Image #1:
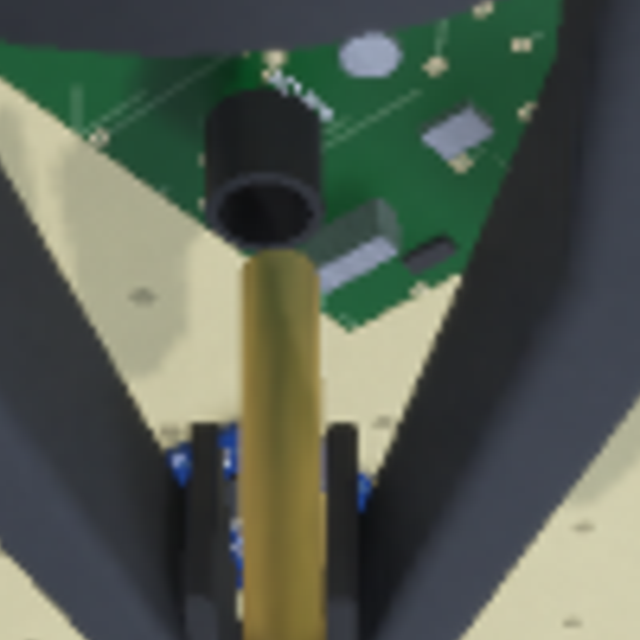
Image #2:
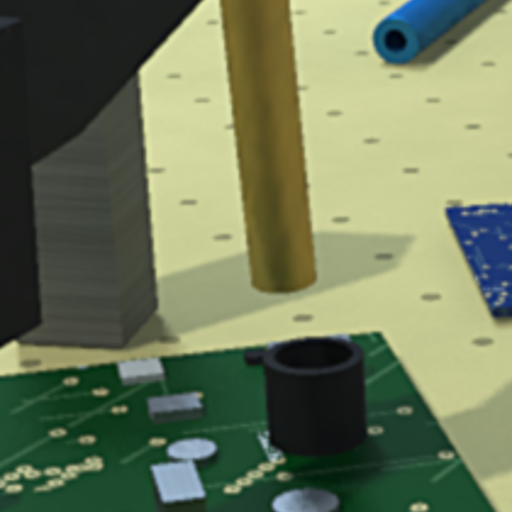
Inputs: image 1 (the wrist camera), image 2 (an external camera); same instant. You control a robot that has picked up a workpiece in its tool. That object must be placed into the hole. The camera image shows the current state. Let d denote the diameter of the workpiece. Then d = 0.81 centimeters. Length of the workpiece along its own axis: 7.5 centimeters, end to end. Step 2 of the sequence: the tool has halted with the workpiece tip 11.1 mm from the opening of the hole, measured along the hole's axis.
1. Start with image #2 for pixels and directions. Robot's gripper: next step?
Tilt the workpiece's rear end 2.4 degrees to the right and 4.4 degrees away from the viewer, pivoting on its tip. Shift the workpiece 3.1 mm to the right and 2.6 mm away from the viewer. Then slide it straight in.
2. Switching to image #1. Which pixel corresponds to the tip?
(279, 277)
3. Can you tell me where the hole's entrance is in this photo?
(265, 214)
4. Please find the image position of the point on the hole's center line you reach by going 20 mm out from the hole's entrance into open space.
(268, 371)
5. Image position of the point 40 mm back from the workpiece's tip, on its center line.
(284, 600)
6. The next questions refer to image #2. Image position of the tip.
(284, 280)
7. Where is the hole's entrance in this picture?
(313, 354)
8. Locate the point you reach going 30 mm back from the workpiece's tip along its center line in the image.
(259, 46)
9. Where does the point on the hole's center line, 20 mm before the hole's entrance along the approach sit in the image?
(305, 203)
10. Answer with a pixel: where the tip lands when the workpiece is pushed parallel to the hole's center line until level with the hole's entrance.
(289, 363)
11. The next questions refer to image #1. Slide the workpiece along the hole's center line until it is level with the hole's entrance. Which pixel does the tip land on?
(277, 189)
